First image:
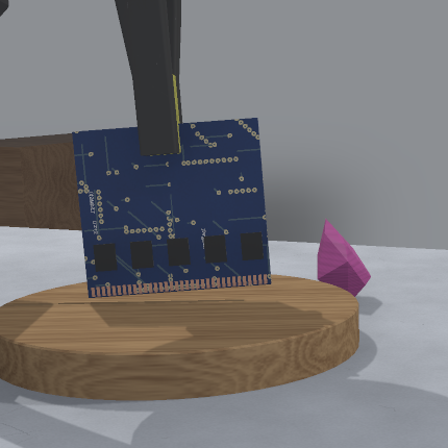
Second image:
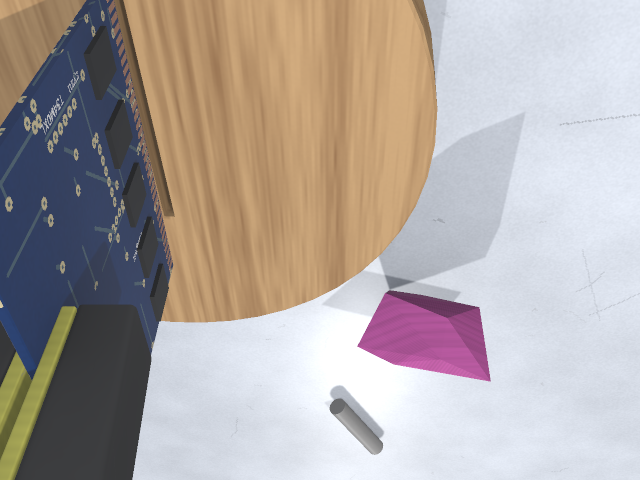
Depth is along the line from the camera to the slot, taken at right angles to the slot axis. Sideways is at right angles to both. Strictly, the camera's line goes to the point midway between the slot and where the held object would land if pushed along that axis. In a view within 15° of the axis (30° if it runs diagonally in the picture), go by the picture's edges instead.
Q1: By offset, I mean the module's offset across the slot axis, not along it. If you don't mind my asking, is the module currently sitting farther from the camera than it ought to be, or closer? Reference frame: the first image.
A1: closer

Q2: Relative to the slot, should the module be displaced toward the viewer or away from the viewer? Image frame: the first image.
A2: Away from the viewer

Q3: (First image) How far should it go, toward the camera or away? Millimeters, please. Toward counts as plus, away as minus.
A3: -2 mm

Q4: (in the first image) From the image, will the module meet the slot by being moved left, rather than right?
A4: Yes

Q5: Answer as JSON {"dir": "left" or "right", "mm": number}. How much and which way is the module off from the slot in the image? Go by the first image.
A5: {"dir": "right", "mm": 11}

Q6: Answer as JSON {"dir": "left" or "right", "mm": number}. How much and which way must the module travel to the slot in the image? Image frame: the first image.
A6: {"dir": "left", "mm": 11}

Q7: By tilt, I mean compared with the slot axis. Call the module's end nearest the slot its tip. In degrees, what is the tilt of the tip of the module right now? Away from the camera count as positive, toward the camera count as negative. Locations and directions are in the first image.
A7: -5.1°

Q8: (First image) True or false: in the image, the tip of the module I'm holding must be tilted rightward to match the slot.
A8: False
